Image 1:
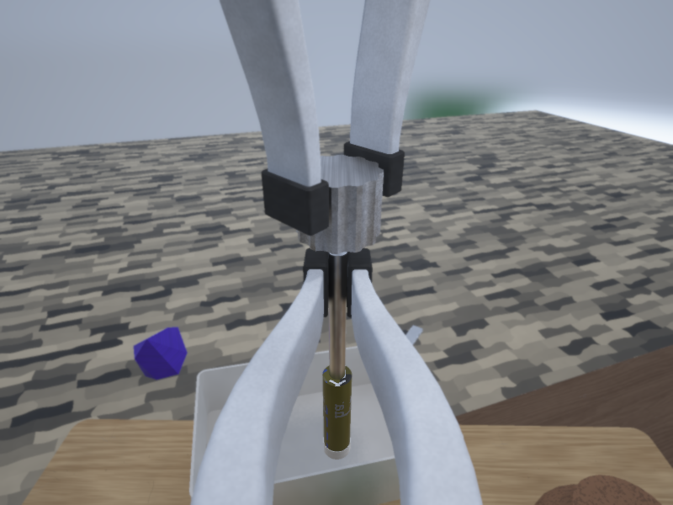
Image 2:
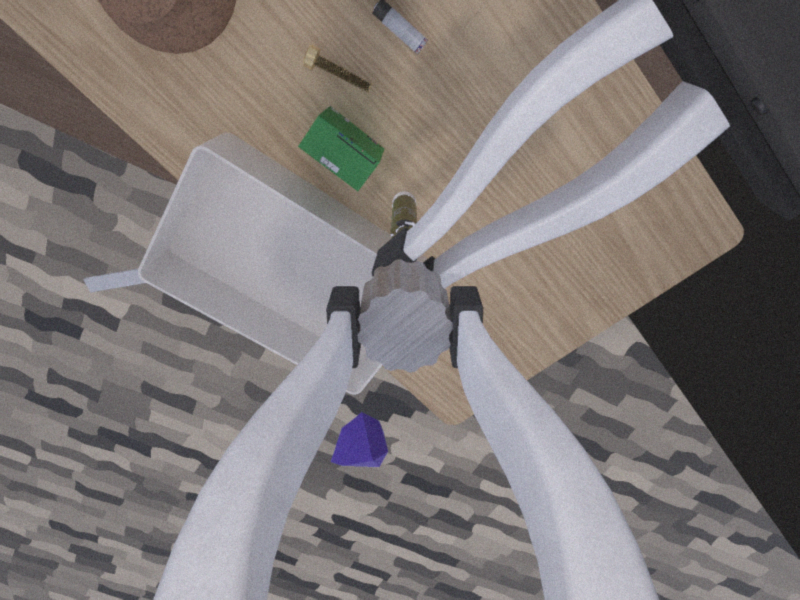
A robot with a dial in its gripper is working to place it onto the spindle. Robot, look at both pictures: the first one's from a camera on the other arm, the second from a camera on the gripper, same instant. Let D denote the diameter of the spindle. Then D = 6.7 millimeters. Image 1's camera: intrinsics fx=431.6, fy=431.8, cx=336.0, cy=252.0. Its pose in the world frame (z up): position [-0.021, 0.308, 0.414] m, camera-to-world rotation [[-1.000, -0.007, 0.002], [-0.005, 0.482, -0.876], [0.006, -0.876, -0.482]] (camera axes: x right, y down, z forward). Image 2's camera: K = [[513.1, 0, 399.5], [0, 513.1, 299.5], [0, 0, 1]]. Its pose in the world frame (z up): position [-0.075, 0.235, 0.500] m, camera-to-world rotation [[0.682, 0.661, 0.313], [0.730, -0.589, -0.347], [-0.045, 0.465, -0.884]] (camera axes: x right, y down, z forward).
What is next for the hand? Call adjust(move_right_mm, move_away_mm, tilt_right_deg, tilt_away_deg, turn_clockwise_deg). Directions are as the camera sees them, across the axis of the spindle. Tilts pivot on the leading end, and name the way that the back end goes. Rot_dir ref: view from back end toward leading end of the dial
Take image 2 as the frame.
adjust(-0.1, 0.1, 0, 0, 0)
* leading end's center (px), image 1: [338, 232]
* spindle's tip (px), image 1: [337, 250]
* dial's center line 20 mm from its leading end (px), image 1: [338, 175]
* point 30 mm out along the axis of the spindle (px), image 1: [338, 167]
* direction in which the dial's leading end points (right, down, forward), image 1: [0.00, 0.85, 0.52]
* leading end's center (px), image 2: [404, 299]
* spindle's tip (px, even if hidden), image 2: [404, 289]
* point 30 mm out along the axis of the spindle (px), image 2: [404, 333]
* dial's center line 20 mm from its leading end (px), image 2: [404, 328]
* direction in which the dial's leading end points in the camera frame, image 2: [0.01, -0.44, 0.90]
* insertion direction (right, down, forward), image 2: [0.01, -0.44, 0.90]
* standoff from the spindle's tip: 7.4 mm
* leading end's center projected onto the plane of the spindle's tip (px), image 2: [404, 289]
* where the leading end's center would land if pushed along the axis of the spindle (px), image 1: [337, 251]
